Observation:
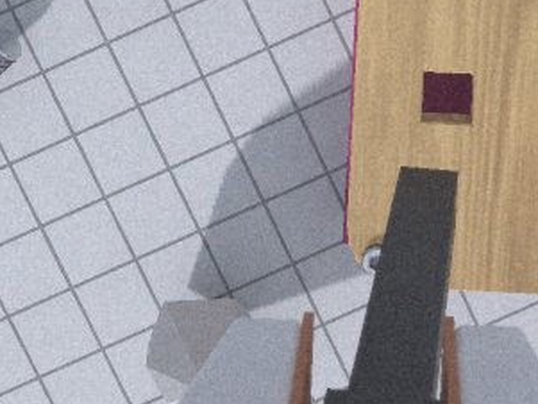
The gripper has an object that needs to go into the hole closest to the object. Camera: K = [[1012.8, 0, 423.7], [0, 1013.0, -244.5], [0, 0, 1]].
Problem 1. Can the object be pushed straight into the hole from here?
No. Tilt the object's tail end 6° right, pivoting on its tip. Shift the object 4 mm right and 1 mm away from the camera. Then guide it straight in.
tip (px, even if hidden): (428, 194)
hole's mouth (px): (448, 98)
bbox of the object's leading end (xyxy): [402, 168, 454, 220]
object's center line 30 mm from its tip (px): (405, 331)
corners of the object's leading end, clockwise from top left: (404, 168), (454, 172), (452, 220), (402, 216)
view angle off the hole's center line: 23°
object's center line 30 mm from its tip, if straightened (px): (434, 331)
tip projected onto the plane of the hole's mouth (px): (424, 97)
